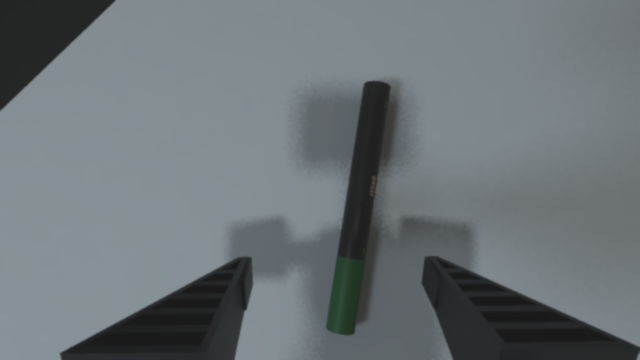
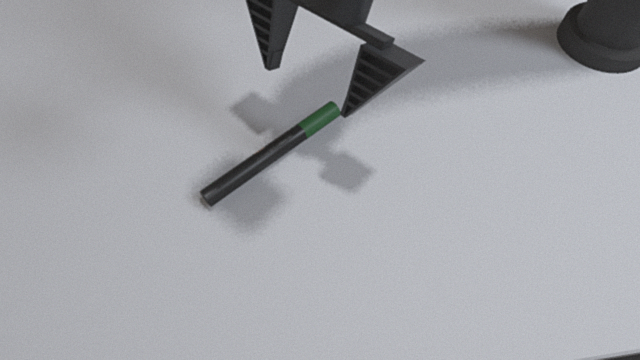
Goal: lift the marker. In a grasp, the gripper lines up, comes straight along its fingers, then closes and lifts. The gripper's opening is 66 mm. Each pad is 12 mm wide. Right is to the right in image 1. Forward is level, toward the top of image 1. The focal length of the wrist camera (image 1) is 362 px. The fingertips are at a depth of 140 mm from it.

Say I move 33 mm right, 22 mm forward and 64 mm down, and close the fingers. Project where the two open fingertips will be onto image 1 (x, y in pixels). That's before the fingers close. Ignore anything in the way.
[329, 212] and [444, 212]

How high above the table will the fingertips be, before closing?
7 mm

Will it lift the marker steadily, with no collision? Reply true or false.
true
